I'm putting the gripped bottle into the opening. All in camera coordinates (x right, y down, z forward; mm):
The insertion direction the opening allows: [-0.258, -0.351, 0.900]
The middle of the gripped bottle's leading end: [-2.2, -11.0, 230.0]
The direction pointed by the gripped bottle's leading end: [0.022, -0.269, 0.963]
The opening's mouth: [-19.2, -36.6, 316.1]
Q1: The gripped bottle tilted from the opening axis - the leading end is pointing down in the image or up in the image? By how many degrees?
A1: down, 6 degrees
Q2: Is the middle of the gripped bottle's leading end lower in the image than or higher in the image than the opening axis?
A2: higher
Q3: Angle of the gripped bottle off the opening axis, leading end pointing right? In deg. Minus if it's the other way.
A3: 16
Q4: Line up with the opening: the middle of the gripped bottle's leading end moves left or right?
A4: right
